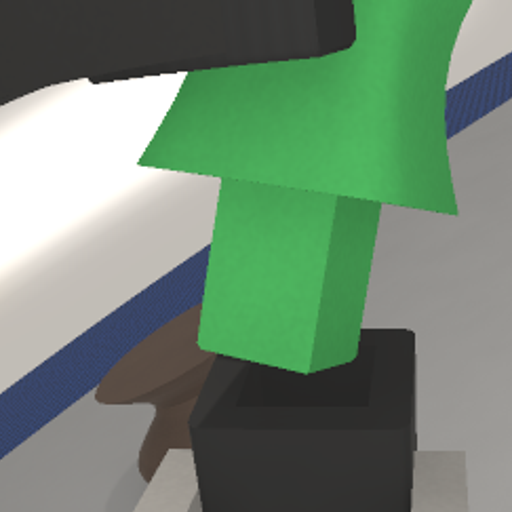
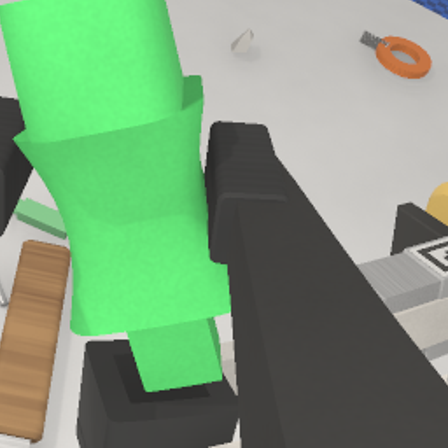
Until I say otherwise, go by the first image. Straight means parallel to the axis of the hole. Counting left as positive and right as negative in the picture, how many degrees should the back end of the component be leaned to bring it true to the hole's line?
13°

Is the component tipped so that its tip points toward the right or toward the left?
Its tip points toward the left.

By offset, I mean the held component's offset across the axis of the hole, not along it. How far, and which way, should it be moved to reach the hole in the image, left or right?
3.1 mm right

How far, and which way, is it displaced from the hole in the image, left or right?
3.1 mm left

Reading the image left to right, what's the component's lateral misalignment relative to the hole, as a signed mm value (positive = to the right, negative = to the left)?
-3.1 mm

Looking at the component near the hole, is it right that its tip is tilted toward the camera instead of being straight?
Yes

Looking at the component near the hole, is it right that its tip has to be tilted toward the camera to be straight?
No

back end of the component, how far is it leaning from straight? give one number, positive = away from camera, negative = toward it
+17°

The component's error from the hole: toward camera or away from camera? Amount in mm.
Toward camera, 2.6 mm.

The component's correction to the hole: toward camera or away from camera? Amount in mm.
Away from camera, 2.6 mm.
